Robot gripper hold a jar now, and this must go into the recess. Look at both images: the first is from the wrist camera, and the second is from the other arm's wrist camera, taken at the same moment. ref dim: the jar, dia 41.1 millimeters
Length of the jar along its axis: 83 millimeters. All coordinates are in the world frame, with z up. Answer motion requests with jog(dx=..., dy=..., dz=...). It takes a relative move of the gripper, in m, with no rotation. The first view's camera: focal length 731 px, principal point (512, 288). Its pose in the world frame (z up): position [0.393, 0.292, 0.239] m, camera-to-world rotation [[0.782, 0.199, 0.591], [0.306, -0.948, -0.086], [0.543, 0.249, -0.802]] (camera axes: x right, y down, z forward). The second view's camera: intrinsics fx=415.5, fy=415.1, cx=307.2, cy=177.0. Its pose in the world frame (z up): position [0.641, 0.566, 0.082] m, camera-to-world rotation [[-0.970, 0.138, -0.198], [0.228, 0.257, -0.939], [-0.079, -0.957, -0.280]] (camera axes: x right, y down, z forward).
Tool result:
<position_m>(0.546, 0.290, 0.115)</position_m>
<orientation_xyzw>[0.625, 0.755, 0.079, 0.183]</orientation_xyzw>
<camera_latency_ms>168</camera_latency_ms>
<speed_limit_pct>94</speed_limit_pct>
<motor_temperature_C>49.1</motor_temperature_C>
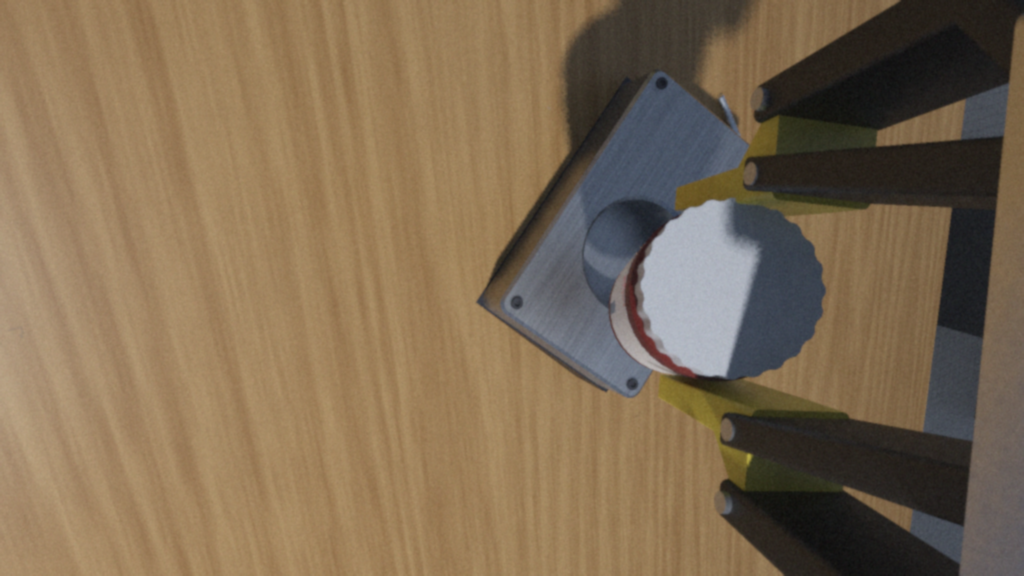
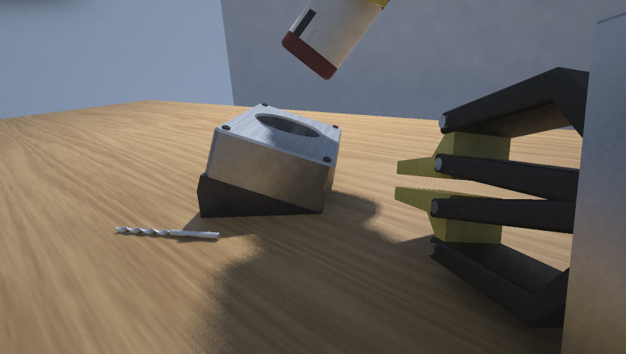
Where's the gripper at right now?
(0.546, 0.290, 0.115)
